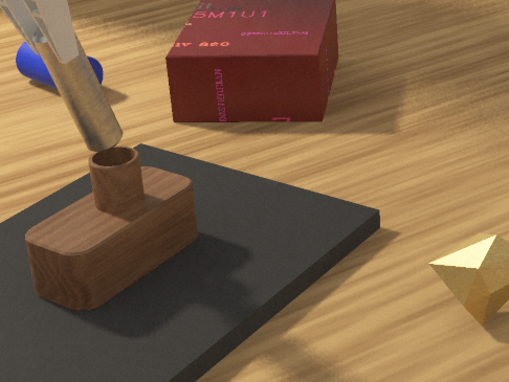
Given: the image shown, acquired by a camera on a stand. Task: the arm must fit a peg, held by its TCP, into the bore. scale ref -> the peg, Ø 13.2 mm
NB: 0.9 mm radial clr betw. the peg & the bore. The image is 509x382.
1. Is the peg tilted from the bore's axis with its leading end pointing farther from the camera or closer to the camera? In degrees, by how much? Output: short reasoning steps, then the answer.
If it were straight, the peg would be seen about 65° from end-on
It's seen about 60° from end-on
Its back end leans 65 - 60 = 5° closer to the camera, so its leading end points farther from the camera
=> Farther, 5°
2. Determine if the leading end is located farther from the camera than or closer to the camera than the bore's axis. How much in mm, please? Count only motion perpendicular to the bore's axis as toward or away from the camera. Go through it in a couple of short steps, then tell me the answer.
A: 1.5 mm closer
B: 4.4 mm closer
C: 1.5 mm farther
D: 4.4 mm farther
Leading end at (106, 142), bore at (113, 156)
Gap along the axis ≈ 7.8 mm
Pushed straight in, it lands at (109, 162)
Its miss has a component of 5.4 px closer to the camera
Scale that way ≈ 1.24 px/mm
Offset = 5.4 / 1.24 = 4.4 mm
=> B
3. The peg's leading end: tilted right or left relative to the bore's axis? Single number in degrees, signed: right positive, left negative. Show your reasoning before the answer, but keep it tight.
Leading end at (106, 142)
30 mm back along its center line: (71, 71)
If it were straight, that would be at (94, 61)
The difference has a component of 24.2 px left
At about 3.09 px/mm, that's 24.2 / 3.09 = 7.8 mm
Its back end leans asin(7.8 / 30) = 15° that way, so its leading end points right
=> 15
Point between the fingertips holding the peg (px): (56, 53)
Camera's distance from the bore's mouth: 41.4 cm
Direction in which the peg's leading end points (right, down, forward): [0.28, 0.79, 0.54]
